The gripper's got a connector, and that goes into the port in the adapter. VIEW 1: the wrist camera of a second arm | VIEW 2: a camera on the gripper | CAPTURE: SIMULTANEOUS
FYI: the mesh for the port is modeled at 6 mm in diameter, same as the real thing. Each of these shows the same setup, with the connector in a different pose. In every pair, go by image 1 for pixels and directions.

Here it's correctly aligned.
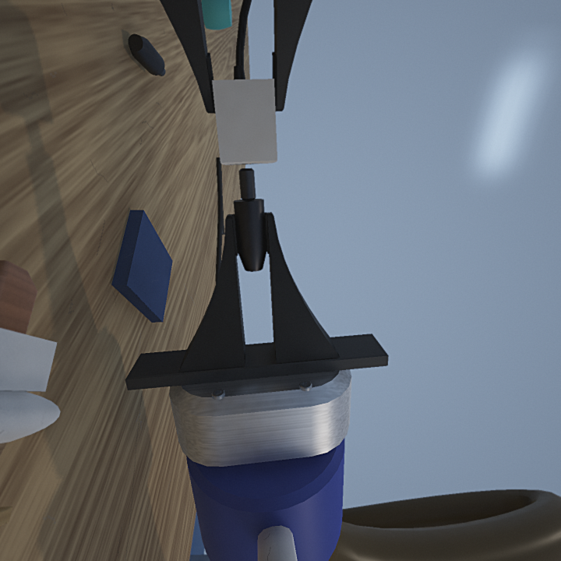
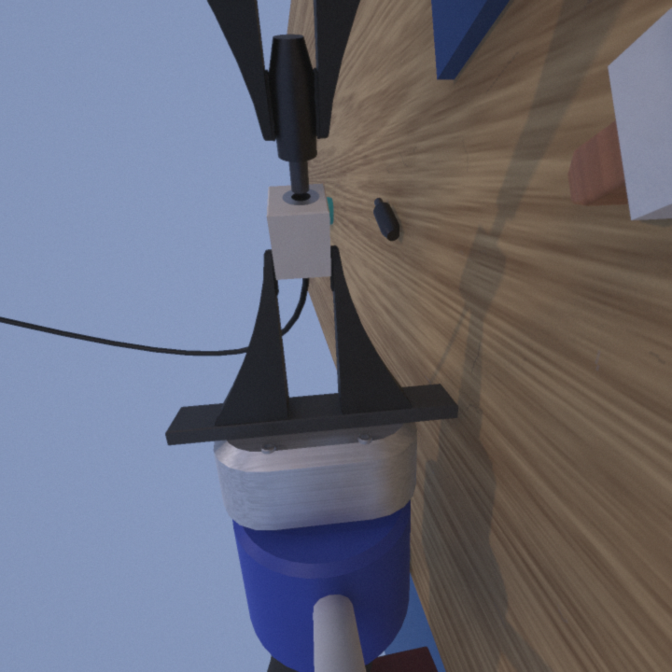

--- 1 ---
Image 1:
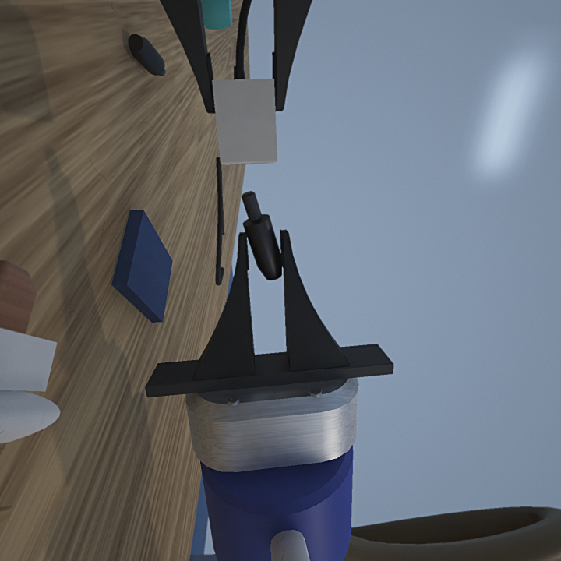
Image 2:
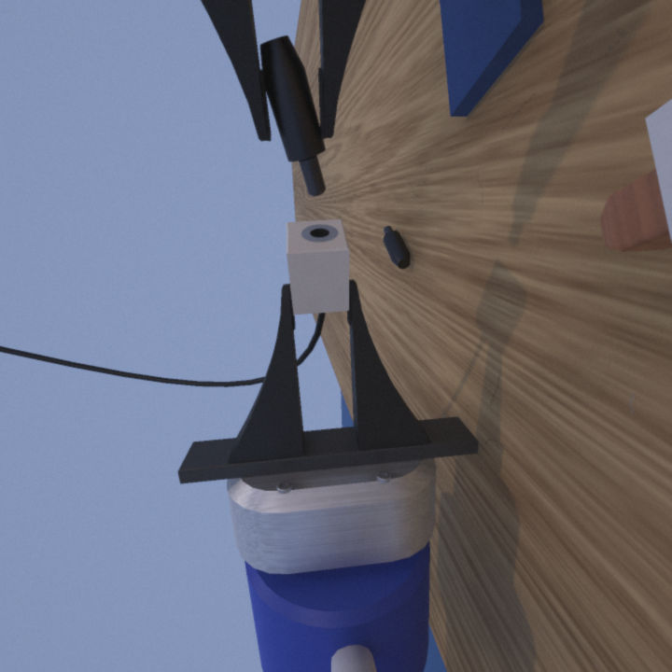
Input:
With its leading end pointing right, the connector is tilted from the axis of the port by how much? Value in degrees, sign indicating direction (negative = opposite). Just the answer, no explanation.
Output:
-13.6
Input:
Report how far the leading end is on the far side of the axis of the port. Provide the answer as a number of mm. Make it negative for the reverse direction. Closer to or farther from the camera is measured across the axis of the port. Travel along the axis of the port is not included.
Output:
5.0
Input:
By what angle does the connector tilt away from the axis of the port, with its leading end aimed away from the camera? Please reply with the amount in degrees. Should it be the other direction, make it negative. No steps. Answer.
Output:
-8.5
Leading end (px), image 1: (247, 192)
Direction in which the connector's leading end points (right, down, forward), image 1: [-0.26, -0.84, -0.48]

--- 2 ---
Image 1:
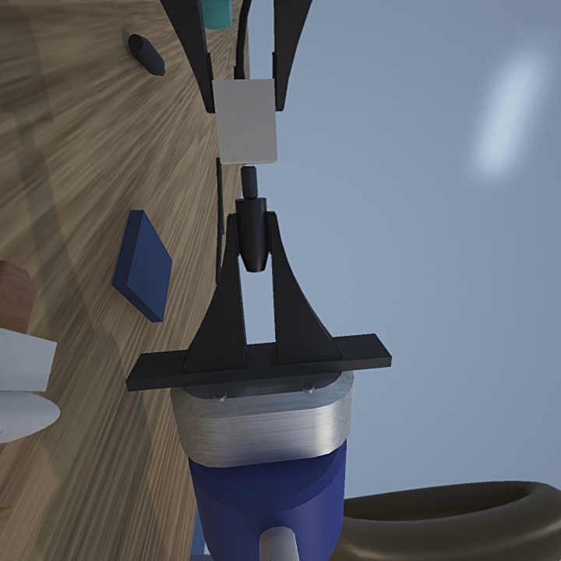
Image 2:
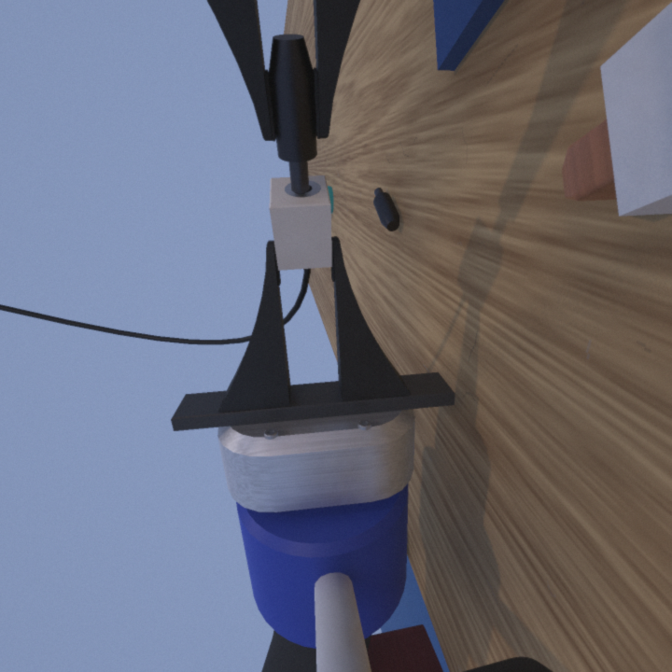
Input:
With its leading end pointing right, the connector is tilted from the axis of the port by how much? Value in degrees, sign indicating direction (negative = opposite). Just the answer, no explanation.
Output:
0.0
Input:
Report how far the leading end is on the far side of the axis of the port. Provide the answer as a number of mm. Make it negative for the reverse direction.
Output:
-3.4
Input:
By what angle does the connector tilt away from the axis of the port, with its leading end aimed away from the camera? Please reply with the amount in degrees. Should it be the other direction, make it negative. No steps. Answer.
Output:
0.0
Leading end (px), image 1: (248, 166)
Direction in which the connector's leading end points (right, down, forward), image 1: [-0.04, -0.94, -0.34]

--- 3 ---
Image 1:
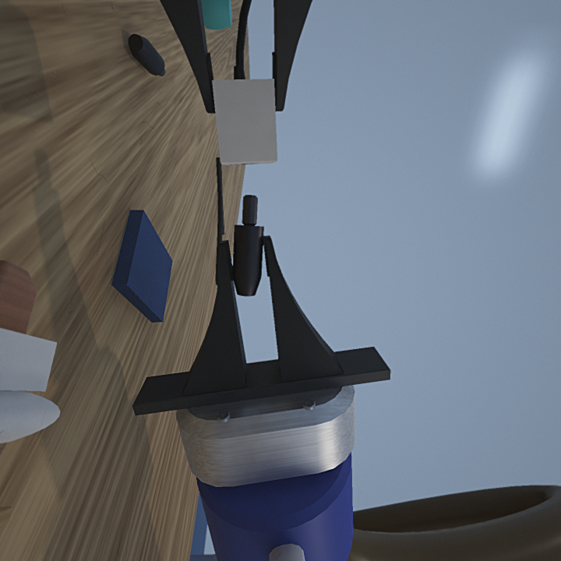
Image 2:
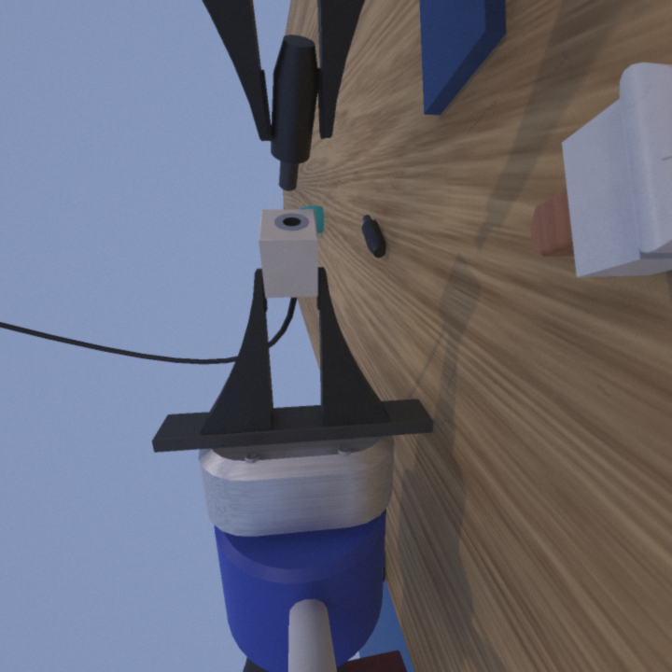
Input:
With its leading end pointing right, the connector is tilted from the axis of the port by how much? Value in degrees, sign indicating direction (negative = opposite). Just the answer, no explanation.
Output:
6.9
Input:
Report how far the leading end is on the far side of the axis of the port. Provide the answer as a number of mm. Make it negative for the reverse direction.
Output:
1.2
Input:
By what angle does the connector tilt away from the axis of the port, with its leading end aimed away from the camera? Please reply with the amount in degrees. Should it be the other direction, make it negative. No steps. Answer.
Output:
8.8
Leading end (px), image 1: (250, 195)
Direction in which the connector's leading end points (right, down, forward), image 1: [0.06, -0.98, -0.18]

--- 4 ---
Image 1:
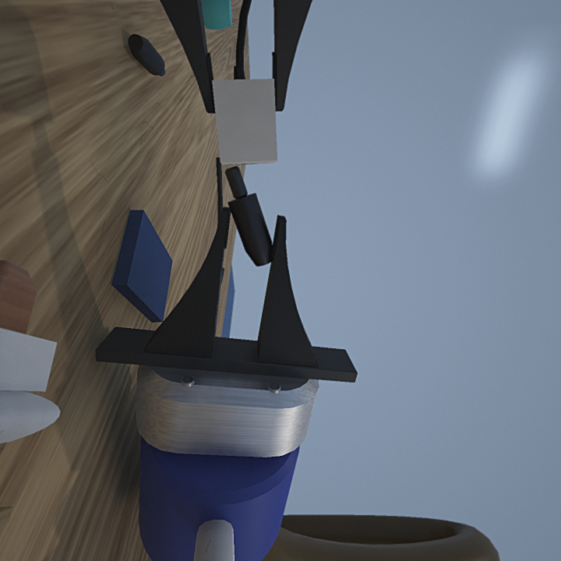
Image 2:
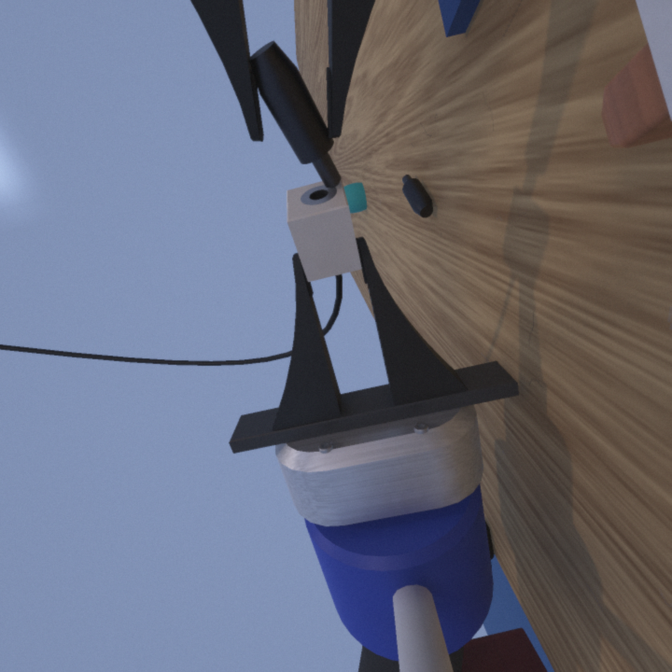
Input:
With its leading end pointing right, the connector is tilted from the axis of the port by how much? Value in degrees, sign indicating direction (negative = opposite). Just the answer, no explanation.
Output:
-15.0
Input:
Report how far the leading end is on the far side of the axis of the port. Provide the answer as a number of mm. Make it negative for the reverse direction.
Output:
2.5
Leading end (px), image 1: (231, 167)
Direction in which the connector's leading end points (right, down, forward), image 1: [-0.30, -0.89, -0.33]
